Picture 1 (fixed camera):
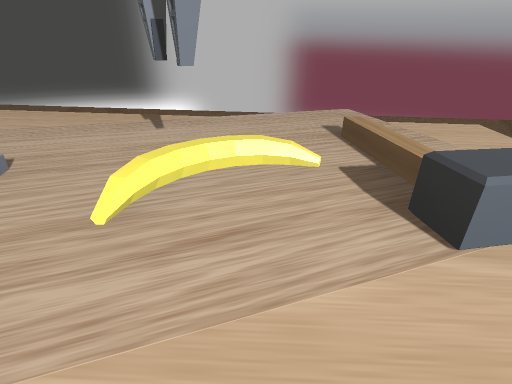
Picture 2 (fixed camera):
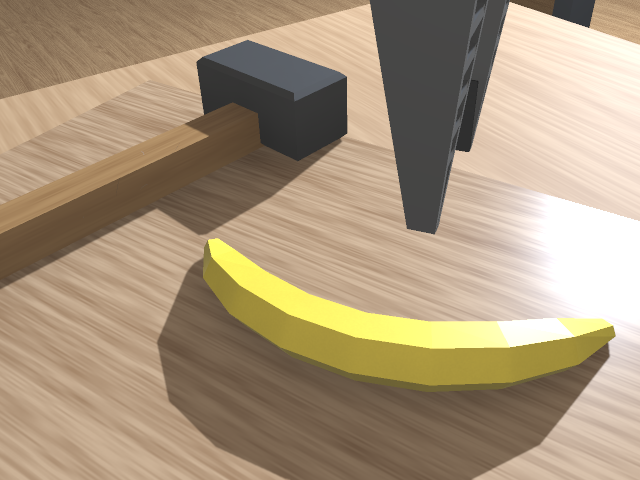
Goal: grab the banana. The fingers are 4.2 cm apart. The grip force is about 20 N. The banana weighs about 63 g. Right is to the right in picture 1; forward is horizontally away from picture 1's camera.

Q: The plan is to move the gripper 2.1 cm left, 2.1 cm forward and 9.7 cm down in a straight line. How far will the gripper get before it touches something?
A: About 6.4 cm
